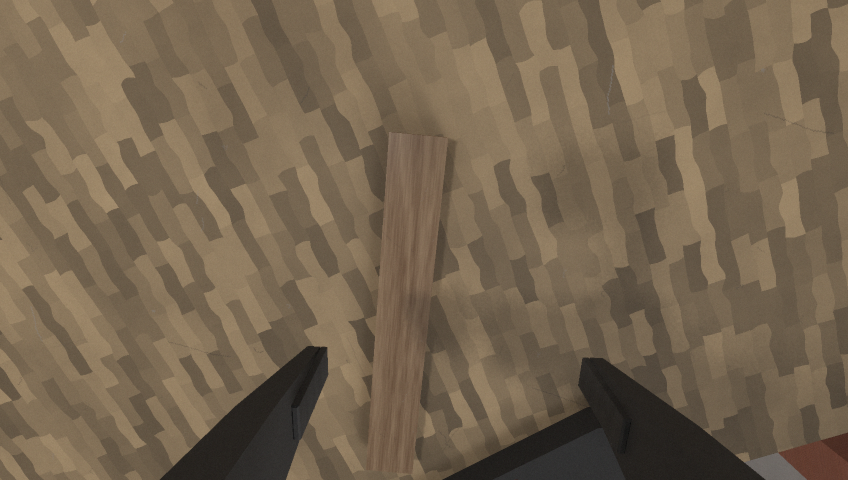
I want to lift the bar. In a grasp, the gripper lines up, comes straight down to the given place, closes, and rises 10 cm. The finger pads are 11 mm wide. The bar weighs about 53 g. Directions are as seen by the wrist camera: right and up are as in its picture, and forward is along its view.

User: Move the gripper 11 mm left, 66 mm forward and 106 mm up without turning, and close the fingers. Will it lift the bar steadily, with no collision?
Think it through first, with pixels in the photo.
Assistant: Open fingertips: (337, 102) and (503, 108)
Their height above the table: 6 mm
Way in: clear.
Between the pads: nothing. They close 8 mm to the side of it.
Answer: No.
